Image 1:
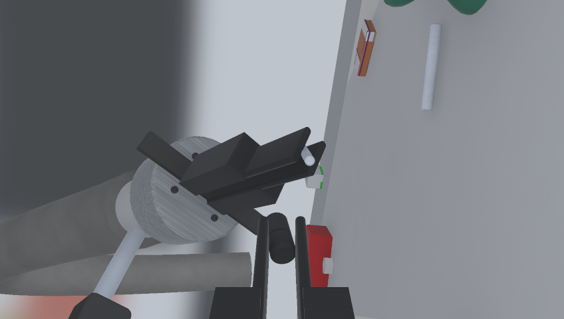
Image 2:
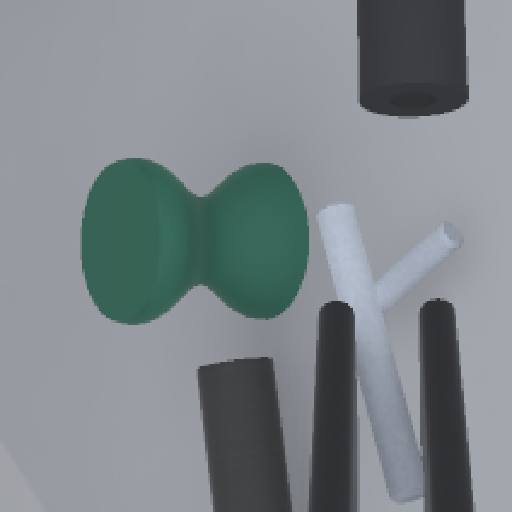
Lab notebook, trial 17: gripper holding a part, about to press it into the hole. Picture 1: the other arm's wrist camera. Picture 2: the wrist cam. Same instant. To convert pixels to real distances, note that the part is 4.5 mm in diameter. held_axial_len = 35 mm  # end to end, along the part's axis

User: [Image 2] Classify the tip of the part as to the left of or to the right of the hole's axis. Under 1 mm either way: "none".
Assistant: left

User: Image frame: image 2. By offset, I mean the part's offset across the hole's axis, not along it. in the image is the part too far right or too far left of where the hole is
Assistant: too far left

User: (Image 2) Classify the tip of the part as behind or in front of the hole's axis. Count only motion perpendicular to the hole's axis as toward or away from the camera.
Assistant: behind

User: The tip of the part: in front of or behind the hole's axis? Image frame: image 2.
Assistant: behind

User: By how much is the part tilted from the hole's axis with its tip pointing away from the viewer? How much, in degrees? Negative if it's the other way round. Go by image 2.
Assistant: 6

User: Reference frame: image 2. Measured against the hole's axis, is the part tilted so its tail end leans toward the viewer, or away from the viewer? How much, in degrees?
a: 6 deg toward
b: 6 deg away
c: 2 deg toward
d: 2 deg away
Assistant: a
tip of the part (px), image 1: (309, 161)
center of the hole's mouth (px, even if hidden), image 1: (275, 222)
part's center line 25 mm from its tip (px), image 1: (304, 151)
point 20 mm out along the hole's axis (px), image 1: (270, 200)
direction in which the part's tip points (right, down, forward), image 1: [0.05, 0.19, -0.98]
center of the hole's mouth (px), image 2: (413, 100)
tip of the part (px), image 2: (333, 206)
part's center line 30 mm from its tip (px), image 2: (399, 456)
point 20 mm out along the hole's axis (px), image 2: (419, 302)
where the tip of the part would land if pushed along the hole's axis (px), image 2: (333, 186)
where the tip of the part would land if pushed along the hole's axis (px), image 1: (311, 163)
